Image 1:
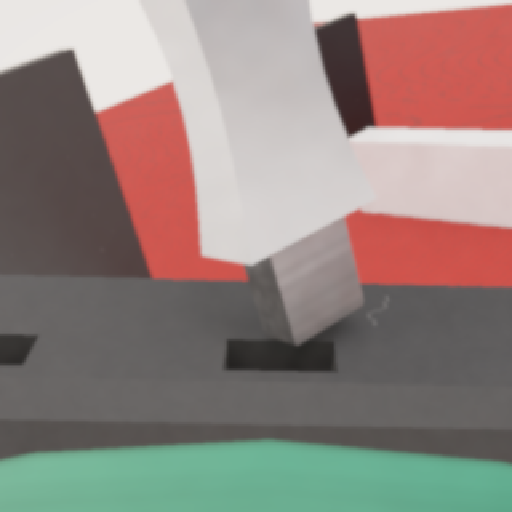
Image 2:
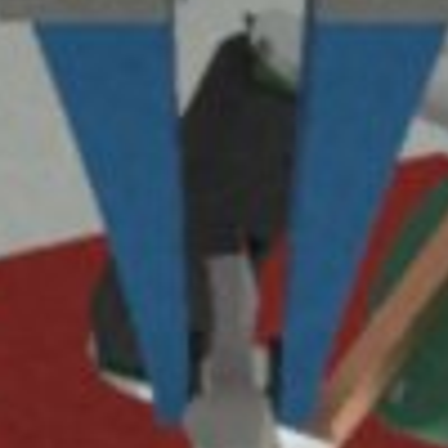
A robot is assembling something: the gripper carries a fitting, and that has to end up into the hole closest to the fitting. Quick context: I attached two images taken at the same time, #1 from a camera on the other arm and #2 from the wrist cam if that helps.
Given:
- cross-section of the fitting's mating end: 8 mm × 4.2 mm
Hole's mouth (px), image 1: [280, 355]
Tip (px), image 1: [315, 321]
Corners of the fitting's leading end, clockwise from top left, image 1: [267, 336], [331, 298], [362, 305], [297, 345]
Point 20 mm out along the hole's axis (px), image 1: [286, 105]
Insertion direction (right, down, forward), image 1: [-0.03, 0.86, 0.50]
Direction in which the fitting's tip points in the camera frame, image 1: [0.25, 0.85, 0.46]
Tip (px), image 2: [233, 240]
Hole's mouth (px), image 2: [243, 254]
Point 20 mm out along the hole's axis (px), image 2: [263, 324]
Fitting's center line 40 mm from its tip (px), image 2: [234, 428]
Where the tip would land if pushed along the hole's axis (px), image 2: [232, 236]
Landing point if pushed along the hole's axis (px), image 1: [314, 334]
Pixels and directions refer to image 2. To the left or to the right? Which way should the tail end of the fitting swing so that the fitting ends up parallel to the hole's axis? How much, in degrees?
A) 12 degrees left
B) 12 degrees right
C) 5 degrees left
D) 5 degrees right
B
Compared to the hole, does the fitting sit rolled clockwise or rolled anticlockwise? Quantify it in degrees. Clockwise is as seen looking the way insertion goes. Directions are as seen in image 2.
Anticlockwise, 40 degrees
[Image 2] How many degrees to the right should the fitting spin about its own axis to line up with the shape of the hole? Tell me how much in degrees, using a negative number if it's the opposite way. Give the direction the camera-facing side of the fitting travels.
40
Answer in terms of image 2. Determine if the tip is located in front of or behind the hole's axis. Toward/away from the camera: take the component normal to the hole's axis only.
In front
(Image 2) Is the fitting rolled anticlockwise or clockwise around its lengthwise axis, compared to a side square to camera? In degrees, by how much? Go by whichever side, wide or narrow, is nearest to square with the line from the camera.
Can't tell exactly from this view: probably between 4 degrees anticlockwise and 37 degrees anticlockwise. A closer look or another angle would help.
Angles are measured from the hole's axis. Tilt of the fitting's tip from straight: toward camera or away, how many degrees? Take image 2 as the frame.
Toward, 11°
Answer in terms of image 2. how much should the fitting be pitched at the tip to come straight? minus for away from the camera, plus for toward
-11°
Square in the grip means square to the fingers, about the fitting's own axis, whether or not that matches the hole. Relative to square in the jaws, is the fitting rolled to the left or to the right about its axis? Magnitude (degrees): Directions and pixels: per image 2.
Left, 12 degrees
